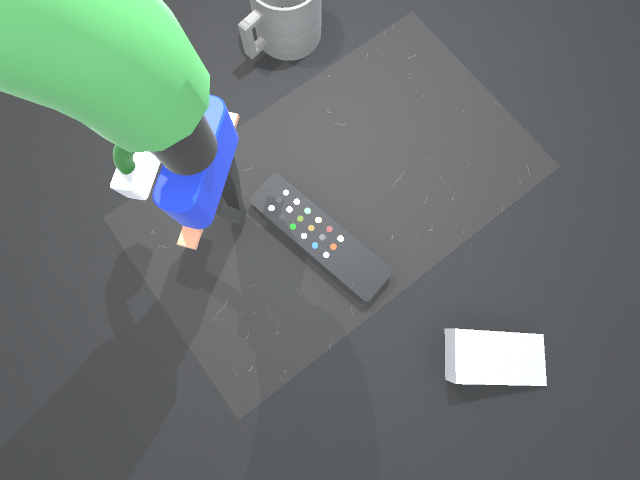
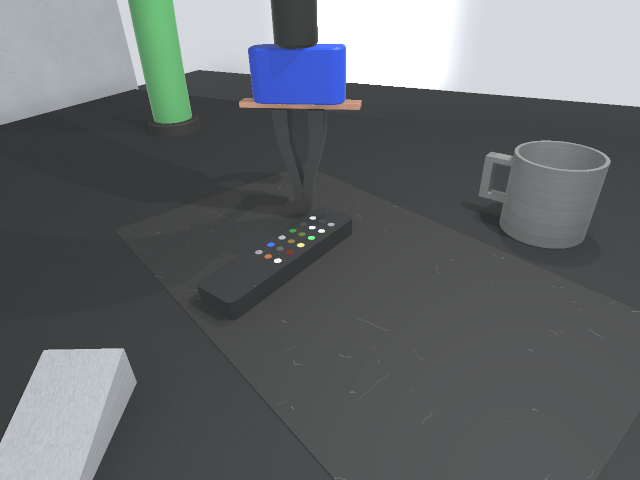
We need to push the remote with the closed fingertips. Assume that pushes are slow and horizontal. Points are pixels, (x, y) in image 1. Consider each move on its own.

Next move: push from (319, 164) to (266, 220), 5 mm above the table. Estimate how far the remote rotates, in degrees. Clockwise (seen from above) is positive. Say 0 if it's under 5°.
-31

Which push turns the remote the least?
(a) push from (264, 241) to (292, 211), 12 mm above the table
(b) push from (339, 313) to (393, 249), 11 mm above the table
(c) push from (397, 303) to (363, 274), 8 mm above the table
(c)

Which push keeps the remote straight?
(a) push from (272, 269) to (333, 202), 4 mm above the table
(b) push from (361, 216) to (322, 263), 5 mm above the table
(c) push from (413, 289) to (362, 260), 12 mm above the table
(c)

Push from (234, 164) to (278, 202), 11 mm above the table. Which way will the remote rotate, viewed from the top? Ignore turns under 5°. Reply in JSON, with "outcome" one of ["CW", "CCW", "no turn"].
{"outcome": "no turn"}
